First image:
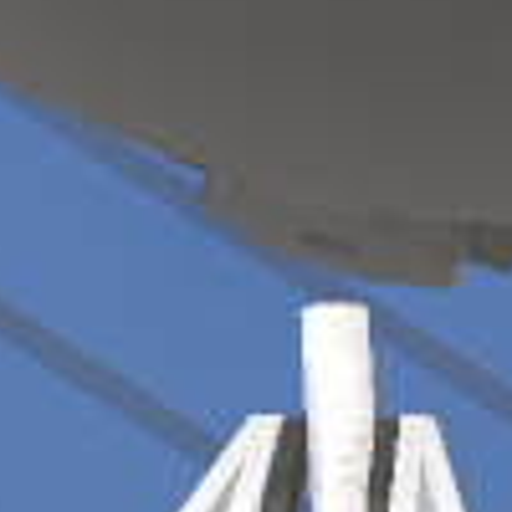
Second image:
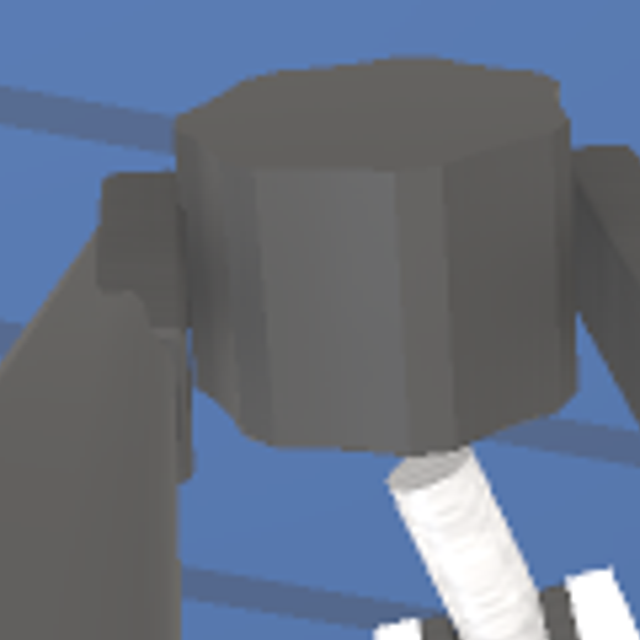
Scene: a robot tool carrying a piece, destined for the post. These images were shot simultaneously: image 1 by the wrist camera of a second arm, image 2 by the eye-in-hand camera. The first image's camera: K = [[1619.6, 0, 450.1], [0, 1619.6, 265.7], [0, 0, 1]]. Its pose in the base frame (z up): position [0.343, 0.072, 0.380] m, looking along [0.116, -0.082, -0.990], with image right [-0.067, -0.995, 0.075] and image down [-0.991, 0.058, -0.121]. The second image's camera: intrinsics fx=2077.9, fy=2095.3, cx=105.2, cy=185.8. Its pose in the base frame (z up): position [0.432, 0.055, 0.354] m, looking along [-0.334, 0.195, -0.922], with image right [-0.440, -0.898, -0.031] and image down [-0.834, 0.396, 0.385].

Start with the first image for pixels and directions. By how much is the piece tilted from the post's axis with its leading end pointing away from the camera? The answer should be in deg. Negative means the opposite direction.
+2

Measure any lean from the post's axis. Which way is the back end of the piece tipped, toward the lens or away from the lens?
Toward the lens

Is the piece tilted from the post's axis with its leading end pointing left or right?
left

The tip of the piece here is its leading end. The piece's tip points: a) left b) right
a

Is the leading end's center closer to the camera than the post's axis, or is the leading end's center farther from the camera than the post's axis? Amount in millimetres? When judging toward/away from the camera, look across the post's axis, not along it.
1.2 mm farther
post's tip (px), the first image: (334, 310)
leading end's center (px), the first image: (329, 244)
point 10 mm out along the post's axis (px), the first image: (327, 208)
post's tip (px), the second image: (429, 466)
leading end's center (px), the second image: (388, 375)
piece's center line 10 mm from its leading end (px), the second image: (379, 239)
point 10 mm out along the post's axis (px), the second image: (371, 342)
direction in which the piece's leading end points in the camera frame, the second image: [0.10, 0.95, 0.31]
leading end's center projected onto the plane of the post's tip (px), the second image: (427, 459)
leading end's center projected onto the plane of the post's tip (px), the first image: (333, 313)

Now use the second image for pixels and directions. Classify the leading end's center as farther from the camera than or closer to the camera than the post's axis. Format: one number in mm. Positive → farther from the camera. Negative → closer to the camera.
+1.2

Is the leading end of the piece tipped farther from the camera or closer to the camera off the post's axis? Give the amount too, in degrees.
4 deg farther

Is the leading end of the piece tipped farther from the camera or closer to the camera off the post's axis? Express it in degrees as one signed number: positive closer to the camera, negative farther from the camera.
-4

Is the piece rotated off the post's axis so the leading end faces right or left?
left

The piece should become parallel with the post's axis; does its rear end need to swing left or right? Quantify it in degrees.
20 deg left
